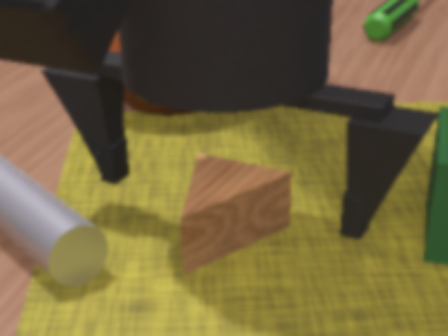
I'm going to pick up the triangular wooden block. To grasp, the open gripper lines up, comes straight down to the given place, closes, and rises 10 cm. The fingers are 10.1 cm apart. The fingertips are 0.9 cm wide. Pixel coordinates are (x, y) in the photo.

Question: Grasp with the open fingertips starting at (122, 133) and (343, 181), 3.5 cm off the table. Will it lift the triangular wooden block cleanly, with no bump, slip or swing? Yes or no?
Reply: No
